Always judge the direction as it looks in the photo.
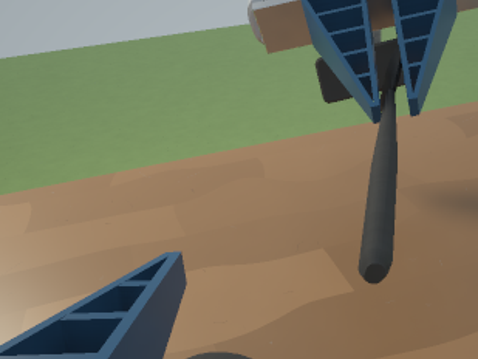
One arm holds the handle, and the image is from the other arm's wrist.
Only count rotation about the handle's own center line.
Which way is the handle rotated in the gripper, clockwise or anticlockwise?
clockwise
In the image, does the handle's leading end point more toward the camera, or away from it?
toward
